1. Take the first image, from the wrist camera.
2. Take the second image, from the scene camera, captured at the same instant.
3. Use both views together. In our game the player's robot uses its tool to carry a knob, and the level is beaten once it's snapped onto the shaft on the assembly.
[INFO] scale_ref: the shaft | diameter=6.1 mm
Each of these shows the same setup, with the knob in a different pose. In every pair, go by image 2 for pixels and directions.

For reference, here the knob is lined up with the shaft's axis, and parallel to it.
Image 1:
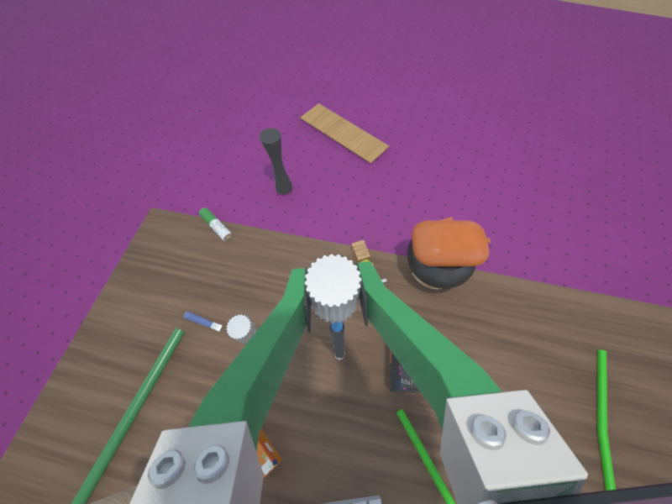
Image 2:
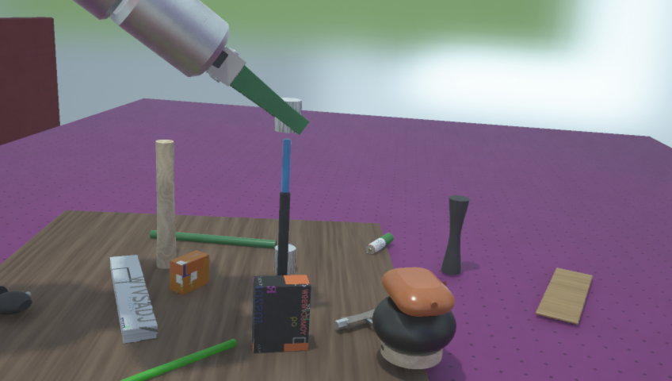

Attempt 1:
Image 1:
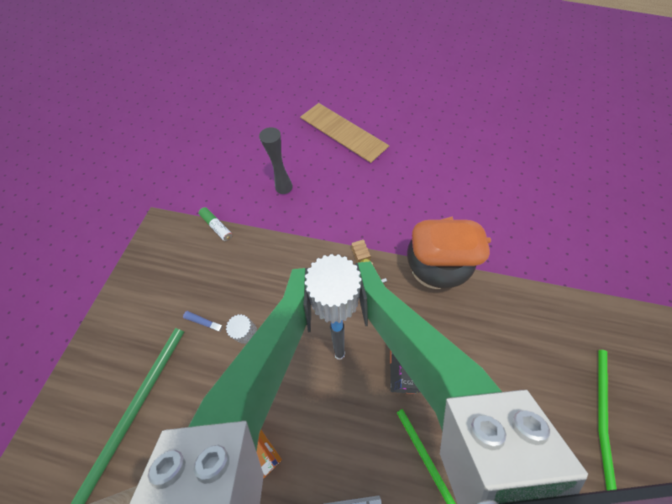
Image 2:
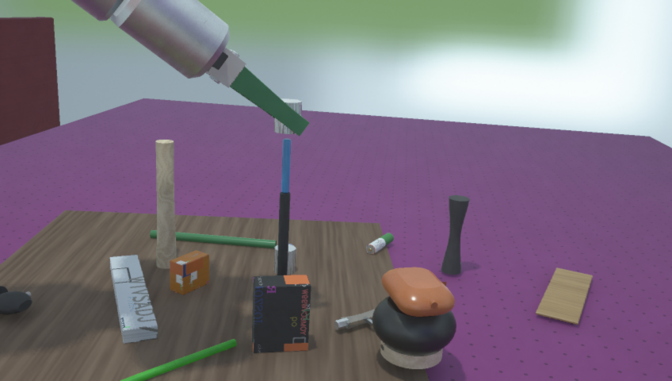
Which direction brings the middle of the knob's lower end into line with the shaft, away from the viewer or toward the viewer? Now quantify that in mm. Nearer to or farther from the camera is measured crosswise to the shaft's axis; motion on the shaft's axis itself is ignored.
0 mm
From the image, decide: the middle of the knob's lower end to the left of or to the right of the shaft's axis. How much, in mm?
0 mm
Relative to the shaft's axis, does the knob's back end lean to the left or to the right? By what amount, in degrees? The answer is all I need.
0°
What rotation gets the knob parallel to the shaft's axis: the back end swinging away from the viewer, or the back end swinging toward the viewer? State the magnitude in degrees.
0°
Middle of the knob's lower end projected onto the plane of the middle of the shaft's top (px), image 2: (287, 139)
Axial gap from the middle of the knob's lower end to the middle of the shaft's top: 6 mm

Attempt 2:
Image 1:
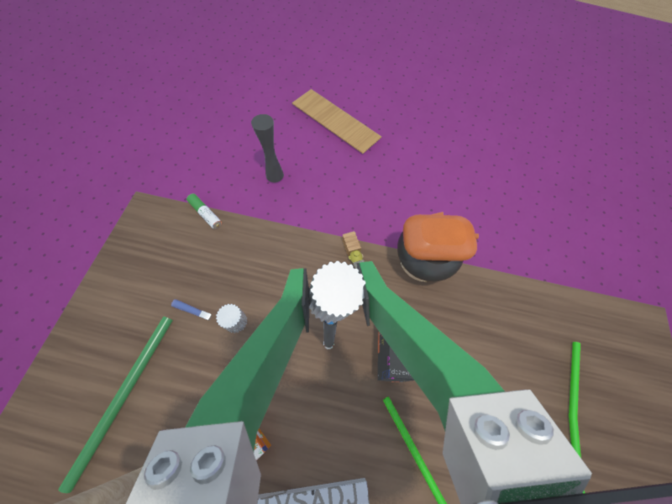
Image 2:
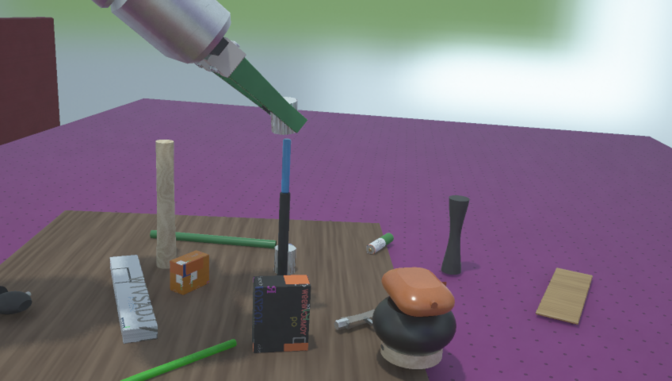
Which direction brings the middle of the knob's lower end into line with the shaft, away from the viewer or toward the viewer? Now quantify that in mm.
0 mm
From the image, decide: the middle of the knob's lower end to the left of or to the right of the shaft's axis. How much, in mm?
Left, 2 mm
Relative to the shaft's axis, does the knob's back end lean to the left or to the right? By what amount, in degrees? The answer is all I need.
Left, 4°
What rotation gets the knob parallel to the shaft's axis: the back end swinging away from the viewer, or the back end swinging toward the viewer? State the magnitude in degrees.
Away, 8°
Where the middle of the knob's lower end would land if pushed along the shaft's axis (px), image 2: (284, 138)
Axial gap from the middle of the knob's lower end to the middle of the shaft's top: 6 mm

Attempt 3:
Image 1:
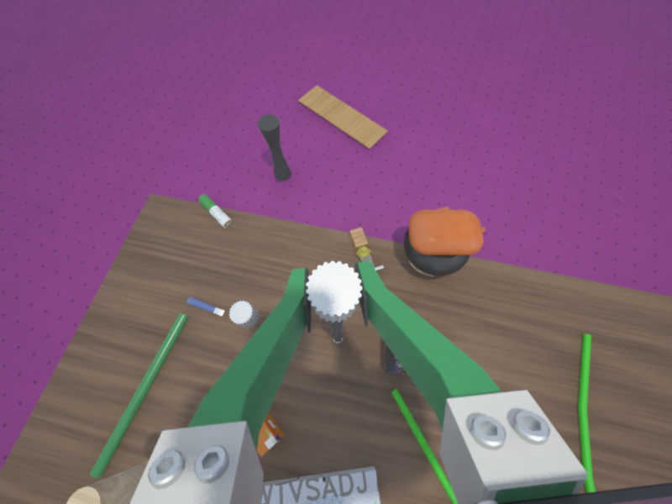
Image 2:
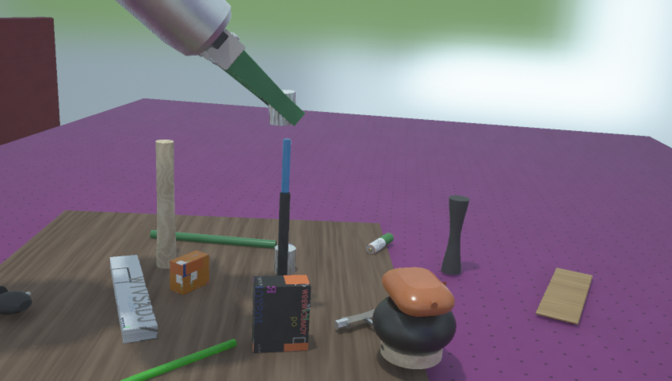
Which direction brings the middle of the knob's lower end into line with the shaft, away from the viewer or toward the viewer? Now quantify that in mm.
Away, 1 mm
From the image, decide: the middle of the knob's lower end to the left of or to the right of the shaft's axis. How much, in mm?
Left, 3 mm
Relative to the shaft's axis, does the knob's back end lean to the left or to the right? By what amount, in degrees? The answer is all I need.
Left, 4°
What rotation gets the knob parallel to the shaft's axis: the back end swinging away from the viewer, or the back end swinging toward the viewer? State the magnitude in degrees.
Away, 2°
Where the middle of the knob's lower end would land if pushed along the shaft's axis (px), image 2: (282, 139)
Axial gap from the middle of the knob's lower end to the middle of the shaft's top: 12 mm
